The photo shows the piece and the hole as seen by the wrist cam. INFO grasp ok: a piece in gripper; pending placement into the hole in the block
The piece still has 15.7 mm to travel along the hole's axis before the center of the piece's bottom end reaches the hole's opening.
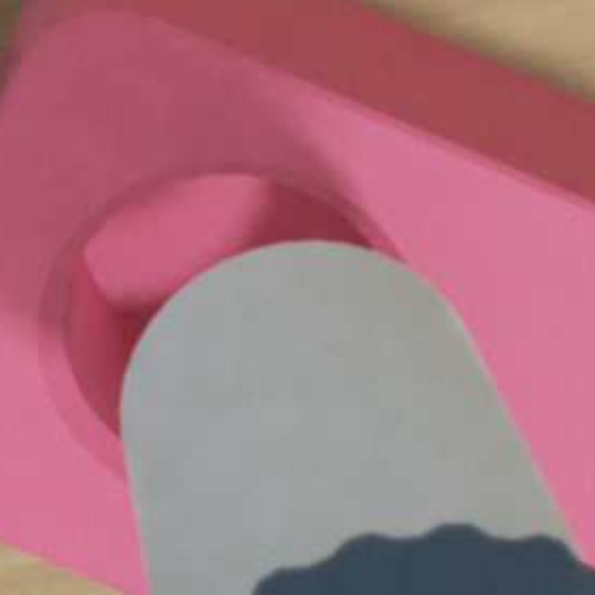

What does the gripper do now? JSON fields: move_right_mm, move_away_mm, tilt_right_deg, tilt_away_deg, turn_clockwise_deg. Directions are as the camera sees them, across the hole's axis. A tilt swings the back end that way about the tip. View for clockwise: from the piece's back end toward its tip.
{"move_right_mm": -5.4, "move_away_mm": 2.6, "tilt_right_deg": -8, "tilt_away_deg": 0, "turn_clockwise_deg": 0}
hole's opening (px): (229, 340)
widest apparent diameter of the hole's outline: 340 px
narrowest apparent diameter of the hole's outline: 304 px
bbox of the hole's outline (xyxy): [61, 184, 400, 490]
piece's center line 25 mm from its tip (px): (359, 582)
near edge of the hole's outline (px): (225, 184)
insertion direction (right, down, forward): [0.09, -0.29, 0.95]
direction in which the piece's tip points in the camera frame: [-0.04, -0.29, 0.96]
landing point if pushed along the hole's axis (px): (294, 311)
